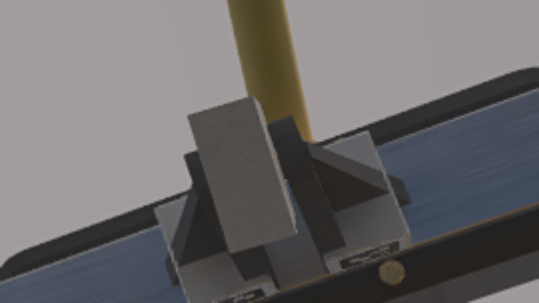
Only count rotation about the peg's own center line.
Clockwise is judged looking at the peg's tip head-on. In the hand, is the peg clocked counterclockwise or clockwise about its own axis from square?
clockwise

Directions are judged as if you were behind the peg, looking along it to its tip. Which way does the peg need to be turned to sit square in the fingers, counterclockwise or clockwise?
clockwise

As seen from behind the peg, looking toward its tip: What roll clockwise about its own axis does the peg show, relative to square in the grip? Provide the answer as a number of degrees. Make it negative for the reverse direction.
-4

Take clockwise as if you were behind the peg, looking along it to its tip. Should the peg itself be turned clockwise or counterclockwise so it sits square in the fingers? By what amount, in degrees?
4° clockwise
